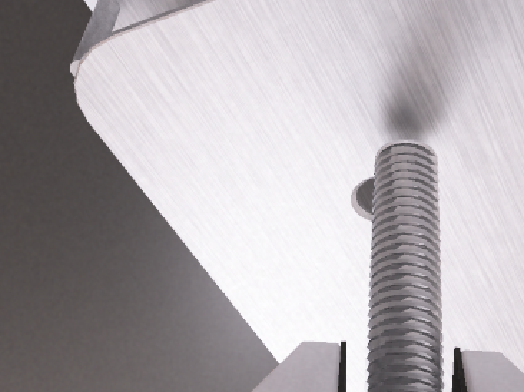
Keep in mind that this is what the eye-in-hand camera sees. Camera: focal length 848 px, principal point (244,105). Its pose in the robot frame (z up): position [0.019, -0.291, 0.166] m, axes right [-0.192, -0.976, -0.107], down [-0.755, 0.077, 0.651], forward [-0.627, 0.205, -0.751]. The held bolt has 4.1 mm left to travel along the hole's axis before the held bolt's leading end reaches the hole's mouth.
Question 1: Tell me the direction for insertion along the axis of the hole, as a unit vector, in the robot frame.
[0.00, 0.00, -1.00]
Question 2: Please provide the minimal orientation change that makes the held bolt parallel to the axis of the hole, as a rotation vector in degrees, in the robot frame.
[3, 4, 0]
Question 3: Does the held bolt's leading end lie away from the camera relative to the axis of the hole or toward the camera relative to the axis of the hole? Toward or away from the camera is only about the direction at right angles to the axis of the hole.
Toward
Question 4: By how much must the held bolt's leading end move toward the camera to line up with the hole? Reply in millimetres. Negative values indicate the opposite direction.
-15.5
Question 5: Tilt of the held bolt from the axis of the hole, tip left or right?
Right
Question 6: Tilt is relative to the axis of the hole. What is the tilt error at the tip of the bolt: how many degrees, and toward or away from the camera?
4° toward the camera
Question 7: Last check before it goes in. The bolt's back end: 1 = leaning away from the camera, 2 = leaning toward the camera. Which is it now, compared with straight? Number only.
1
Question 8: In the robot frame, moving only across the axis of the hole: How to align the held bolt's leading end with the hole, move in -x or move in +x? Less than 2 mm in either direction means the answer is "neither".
-x
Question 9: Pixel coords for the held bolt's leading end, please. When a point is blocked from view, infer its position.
(406,158)
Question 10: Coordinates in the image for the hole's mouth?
(386,200)
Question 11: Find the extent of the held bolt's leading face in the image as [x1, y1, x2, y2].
[375, 137, 437, 178]
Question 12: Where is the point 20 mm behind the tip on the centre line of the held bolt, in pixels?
(405,246)
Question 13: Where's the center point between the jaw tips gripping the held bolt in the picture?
(399,372)
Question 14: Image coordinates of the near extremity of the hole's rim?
(385,178)
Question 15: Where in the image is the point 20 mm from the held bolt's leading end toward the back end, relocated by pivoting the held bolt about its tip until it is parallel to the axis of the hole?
(410,241)
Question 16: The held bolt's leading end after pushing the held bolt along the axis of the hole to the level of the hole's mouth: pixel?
(405,143)
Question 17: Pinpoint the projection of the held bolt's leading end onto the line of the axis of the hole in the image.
(386,215)
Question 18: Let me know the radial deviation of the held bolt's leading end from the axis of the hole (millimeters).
16.0
